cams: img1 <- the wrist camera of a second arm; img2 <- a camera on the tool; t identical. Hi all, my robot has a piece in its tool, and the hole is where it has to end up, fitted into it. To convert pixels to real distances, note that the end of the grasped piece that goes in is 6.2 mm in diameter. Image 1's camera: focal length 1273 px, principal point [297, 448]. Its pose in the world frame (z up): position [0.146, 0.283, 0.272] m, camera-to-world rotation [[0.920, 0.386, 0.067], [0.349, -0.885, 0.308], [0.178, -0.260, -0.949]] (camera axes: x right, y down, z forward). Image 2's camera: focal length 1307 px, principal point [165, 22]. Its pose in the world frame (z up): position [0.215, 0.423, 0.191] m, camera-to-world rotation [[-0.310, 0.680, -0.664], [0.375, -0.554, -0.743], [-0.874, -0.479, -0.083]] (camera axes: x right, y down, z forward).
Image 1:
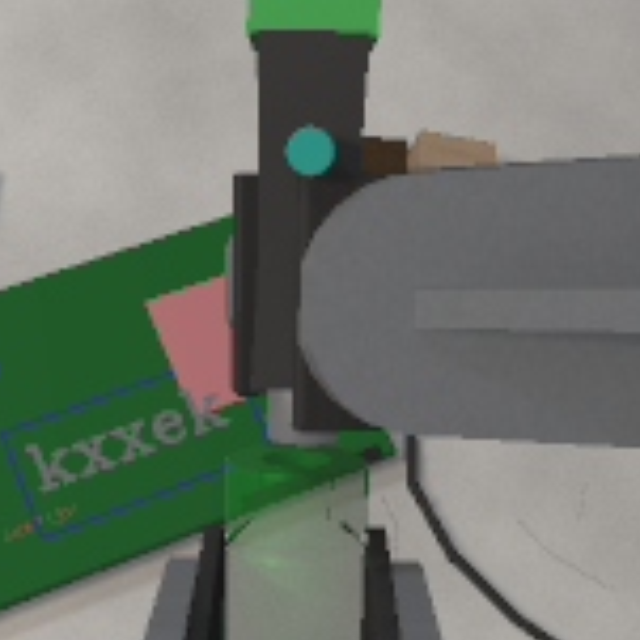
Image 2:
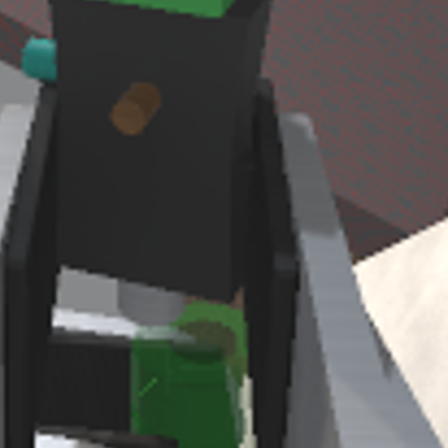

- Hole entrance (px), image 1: [296, 458]
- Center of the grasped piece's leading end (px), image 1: [303, 438]
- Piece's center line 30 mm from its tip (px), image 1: [311, 72]
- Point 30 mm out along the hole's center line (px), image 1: [301, 111]
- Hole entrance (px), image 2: [203, 341]
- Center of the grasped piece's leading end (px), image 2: [151, 307]
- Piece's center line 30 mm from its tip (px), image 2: [162, 9]
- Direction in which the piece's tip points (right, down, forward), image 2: [-0.03, 0.92, 0.40]
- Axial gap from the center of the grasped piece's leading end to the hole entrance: 2.9 mm
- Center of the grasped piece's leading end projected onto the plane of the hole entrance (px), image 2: [151, 334]
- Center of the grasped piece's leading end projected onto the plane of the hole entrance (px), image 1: [302, 471]

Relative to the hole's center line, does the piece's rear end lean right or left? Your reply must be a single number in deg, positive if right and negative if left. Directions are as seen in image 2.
1

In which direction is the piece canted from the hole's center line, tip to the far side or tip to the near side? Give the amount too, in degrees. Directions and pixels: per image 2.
Far side, 1 deg

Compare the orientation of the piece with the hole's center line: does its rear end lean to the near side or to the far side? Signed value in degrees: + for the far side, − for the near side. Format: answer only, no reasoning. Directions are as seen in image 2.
-1

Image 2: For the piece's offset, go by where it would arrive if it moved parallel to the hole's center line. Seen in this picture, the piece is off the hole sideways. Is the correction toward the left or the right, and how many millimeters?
Toward the right, 4.8 mm

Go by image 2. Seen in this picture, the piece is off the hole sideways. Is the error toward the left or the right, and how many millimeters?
Toward the left, 4.8 mm

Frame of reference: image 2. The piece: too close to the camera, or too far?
Too far

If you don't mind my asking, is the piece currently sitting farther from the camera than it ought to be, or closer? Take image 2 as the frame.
farther
